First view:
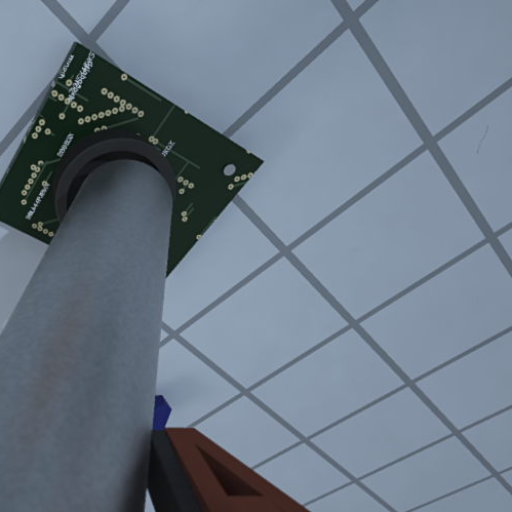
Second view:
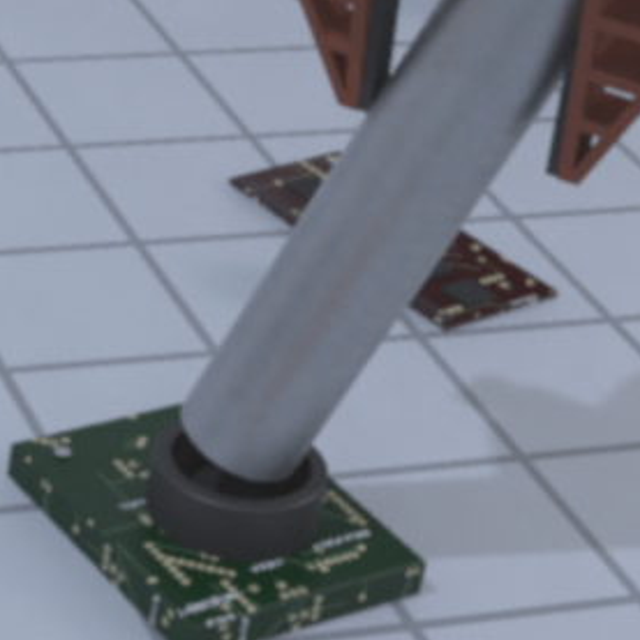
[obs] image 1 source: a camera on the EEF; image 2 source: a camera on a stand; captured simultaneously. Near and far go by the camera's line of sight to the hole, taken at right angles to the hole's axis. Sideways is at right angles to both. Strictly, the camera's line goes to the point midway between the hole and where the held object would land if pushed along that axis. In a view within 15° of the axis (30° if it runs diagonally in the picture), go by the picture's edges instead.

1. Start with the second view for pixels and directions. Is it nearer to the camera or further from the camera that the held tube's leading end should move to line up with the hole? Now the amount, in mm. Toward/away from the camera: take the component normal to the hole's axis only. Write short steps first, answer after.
The second view: tip at x=239, y=434, hole at x=241, y=459
The first view: tip at x=123, y=204, hole at x=115, y=200
Let g be the gap along the axis, d the offset away from the second view's camera, and s the offset to the right in the second view
s ≈ -1.2 mm
In the second view it looks 4.5 mm out along the axis: 0.84 g + 0.54 d = 4.5
In the first view it looks 2.2 mm out along the axis: 0.41 g + 0.89 d - 0.18 s = 2.2
Solving: g = 5.6 mm, d = -0.3 mm
=> 0.3 mm further
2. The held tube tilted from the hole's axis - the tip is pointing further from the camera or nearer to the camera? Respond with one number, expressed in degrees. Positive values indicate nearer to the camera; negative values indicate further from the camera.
-3
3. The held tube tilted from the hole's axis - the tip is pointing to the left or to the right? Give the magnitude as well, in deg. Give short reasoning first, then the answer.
Tip at x=239, y=434
50 mm back along its center line: x=367, y=240
If it were straight, that would be at x=282, y=205
The difference has a component of 90.0 px to the right
At about 5.59 px/mm, that's 90.0 / 5.59 = 16.1 mm
Its back end leans asin(16.1 / 50) = 19° that way, so its tip points to the left
=> 19° left
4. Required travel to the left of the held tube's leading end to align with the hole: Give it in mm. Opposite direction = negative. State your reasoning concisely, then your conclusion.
Tip at x=239, y=434, hole at x=241, y=459
Gap along the axis ≈ 5.7 mm
Pushed straight in, it lands at x=234, y=459
Its miss has a component of 6.4 px to the left
Scale that way ≈ 5.21 px/mm
Offset = 6.4 / 5.21 = 1.2 mm
=> -1.2
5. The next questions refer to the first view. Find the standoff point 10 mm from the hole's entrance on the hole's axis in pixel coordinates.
x=122, y=213
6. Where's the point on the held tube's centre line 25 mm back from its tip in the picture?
x=109, y=250
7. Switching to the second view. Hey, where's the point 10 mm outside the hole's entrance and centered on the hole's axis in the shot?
x=249, y=416
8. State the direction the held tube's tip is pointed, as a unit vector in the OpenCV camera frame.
[-0.39, 0.69, 0.61]
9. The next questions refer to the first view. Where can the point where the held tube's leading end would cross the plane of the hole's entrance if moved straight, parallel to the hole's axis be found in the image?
x=119, y=197
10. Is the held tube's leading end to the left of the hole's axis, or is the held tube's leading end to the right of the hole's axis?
right
